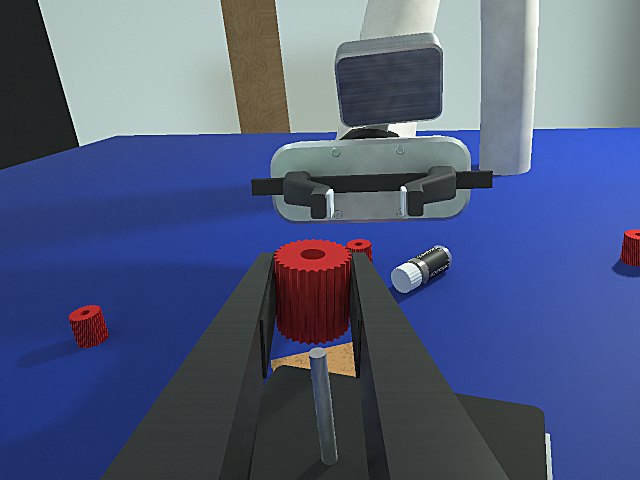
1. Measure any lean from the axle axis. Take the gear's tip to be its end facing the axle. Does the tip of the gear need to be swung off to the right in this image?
Yes.
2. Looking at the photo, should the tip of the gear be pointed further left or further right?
It should be pointed further right.
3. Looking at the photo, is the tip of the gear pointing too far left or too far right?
It's pointing too far left.
